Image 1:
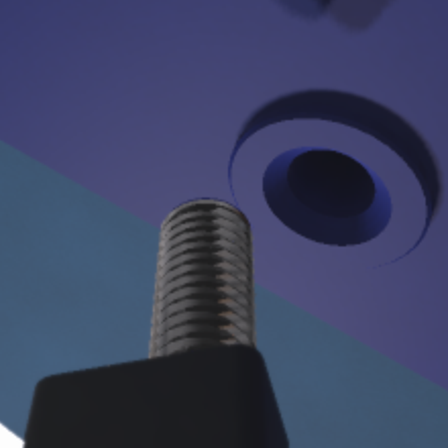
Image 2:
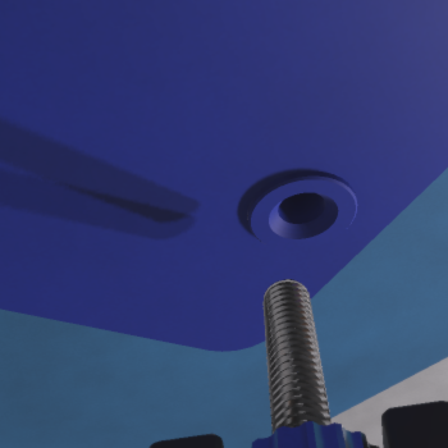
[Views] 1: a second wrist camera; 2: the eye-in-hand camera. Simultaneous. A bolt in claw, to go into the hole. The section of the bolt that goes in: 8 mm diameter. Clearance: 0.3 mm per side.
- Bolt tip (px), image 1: (206, 232)
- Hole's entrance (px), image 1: (325, 197)
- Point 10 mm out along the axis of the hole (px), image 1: (298, 277)
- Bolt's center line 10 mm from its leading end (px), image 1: (204, 317)
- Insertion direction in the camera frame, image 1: [0.31, -0.55, 0.77]
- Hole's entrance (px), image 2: (303, 216)
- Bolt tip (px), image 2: (286, 297)
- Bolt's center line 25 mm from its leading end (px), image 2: (301, 425)
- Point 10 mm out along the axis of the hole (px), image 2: (314, 265)
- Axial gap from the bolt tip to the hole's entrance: 10.4 mm
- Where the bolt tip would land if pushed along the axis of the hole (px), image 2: (277, 246)
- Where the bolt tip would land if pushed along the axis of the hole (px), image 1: (242, 153)

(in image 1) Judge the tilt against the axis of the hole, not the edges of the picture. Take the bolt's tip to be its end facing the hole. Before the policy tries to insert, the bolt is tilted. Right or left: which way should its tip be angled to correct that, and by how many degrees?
Right, 16 degrees

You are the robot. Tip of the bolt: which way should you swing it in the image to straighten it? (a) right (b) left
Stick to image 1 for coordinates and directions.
a

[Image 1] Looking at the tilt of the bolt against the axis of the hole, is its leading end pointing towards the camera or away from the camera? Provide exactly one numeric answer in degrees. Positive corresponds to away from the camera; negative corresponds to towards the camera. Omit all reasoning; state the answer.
12

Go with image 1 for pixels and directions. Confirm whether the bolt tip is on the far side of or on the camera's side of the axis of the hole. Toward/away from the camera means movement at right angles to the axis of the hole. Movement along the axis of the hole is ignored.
Camera's side

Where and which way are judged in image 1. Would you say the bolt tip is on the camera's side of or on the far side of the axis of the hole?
Camera's side

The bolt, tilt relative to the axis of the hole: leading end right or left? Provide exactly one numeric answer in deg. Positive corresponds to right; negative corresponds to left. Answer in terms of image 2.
1
